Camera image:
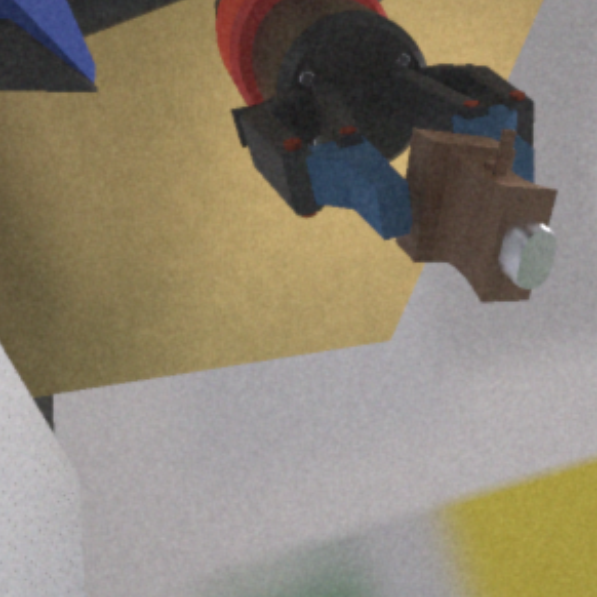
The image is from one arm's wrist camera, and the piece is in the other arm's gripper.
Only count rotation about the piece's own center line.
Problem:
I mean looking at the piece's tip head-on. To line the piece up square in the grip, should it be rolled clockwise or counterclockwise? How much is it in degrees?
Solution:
counterclockwise, 18°
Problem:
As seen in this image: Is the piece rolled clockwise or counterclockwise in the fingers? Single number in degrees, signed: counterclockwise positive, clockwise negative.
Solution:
-18
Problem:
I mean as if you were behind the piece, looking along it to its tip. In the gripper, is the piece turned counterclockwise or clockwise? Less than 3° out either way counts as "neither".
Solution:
counterclockwise
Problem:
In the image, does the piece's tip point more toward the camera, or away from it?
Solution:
toward
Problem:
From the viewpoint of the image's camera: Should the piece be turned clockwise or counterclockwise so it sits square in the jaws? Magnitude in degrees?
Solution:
counterclockwise, 18°
